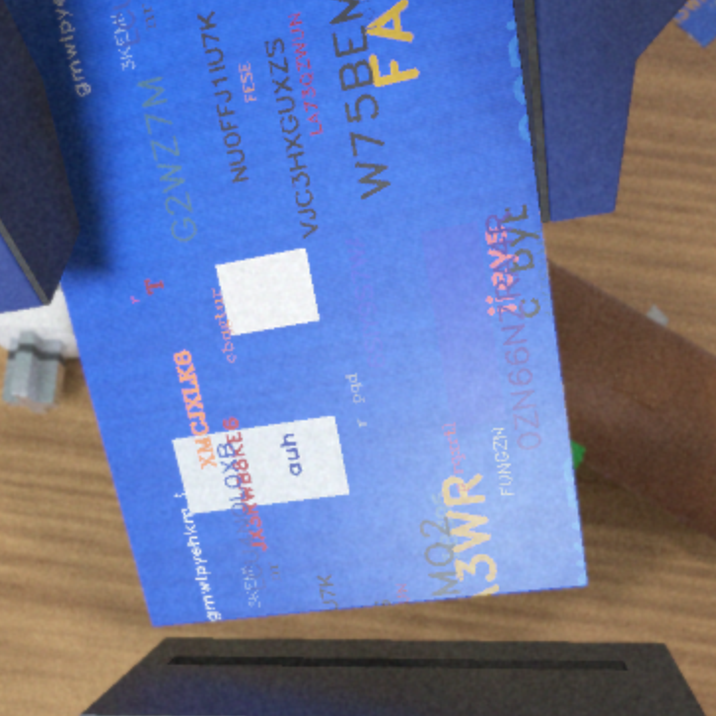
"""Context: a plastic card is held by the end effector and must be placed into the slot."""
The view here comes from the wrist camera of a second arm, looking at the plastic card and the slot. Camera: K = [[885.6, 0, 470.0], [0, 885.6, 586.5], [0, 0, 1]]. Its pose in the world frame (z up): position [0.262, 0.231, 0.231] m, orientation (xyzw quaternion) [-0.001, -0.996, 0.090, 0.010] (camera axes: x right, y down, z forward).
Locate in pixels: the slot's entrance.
[396, 662]

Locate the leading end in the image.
[358, 606]

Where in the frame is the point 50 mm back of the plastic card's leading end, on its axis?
[264, 144]

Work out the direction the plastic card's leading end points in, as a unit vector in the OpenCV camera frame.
[0.16, 0.95, 0.27]

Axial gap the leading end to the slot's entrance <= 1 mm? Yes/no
No

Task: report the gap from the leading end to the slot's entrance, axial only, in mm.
8 mm

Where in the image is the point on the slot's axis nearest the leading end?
[395, 599]

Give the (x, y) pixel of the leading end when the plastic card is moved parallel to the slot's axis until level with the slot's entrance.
[360, 672]

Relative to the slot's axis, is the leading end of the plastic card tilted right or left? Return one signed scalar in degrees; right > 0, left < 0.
9

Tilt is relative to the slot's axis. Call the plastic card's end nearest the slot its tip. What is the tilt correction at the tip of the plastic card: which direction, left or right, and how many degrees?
Left, 9°

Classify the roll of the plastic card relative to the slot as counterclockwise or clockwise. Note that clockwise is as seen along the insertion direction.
Clockwise

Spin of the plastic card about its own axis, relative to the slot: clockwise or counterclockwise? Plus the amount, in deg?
Clockwise, 10°

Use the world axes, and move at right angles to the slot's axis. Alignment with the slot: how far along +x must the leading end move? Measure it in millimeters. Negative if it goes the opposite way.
-4

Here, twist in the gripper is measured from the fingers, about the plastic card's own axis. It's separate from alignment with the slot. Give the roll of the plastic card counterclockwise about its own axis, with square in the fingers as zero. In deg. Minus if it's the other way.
-10

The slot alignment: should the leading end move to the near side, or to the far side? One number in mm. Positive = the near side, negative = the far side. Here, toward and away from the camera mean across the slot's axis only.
-3

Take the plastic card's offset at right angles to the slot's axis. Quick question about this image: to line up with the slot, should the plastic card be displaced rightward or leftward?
It should be displaced rightward.

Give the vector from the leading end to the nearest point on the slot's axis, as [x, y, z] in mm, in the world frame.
[-4.2, -1.4, -2.9]

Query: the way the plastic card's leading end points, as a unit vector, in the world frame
[-0.16, 0.89, -0.43]

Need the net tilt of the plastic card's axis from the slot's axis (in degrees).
9°
